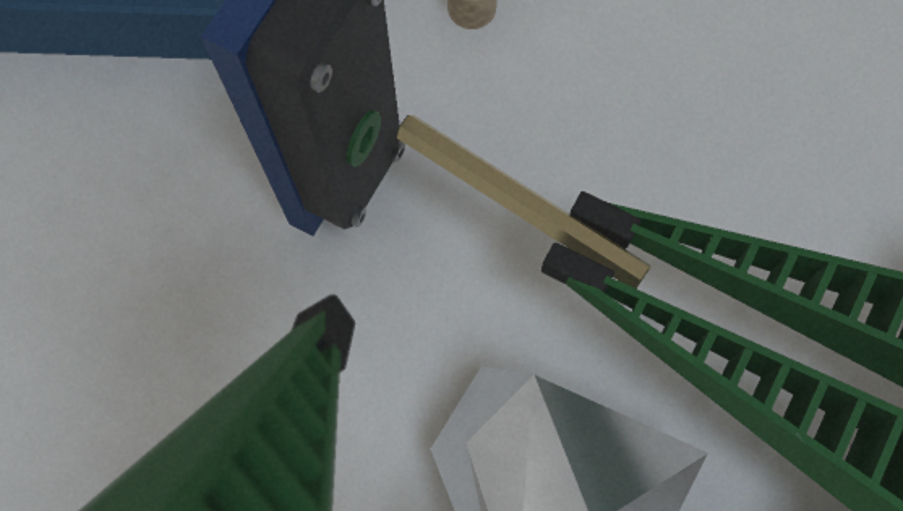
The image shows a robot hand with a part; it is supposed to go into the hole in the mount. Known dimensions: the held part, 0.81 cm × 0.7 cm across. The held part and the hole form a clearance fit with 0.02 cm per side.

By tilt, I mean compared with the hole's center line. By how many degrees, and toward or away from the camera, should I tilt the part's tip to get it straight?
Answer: 2 degrees, toward the camera.

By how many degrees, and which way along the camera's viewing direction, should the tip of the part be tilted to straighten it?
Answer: 2° toward the camera

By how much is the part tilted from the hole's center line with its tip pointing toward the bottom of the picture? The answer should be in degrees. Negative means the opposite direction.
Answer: -7

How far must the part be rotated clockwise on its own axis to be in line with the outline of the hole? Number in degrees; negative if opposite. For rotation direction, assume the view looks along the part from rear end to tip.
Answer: 1

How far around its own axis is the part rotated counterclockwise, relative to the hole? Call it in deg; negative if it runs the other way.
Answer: 1
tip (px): [404, 125]
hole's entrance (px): [367, 140]
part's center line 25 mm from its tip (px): [481, 175]
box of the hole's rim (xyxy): [359, 127, 374, 152]
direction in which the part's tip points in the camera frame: [-0.82, -0.55, 0.16]
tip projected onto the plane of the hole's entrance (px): [378, 113]
